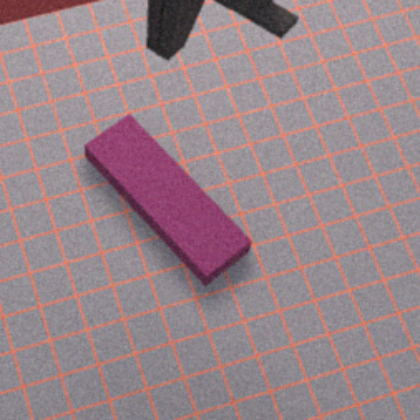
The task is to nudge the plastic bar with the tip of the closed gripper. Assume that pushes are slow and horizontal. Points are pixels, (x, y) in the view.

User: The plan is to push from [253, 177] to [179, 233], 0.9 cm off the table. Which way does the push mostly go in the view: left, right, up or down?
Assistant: left

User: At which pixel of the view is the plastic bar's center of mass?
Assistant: [166, 197]

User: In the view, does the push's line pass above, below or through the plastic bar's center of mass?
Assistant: Below it

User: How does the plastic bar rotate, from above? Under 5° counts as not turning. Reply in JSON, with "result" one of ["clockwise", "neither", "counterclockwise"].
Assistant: {"result": "clockwise"}
